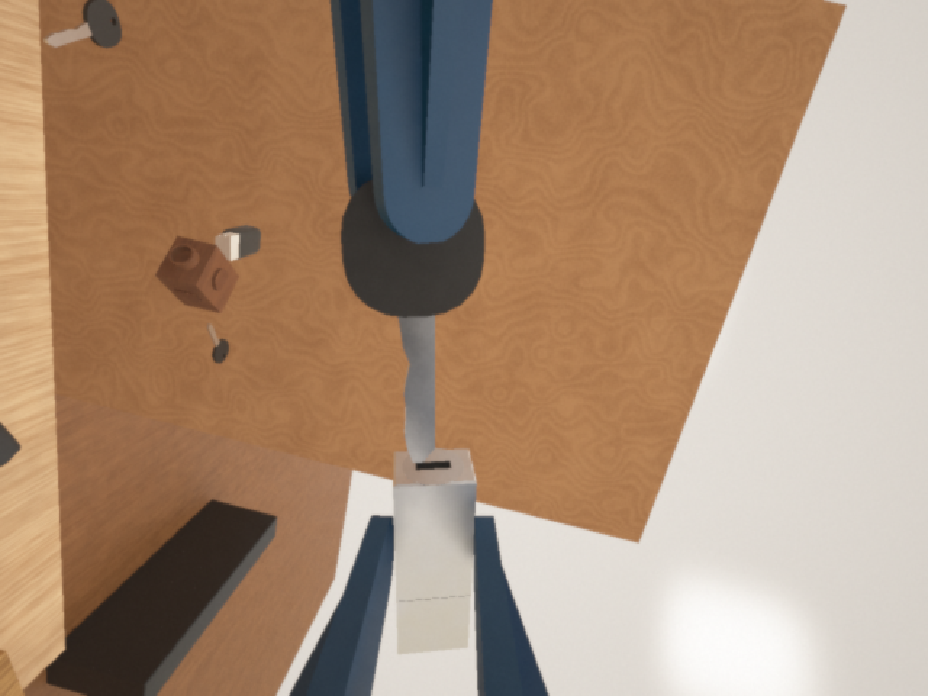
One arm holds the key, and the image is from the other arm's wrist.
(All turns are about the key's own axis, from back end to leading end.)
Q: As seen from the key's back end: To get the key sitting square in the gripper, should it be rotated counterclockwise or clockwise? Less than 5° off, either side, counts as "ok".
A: Counterclockwise
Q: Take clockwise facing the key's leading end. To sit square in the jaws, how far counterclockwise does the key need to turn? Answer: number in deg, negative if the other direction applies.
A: -20
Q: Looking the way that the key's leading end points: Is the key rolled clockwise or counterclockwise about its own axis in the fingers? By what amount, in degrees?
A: Clockwise, 20°
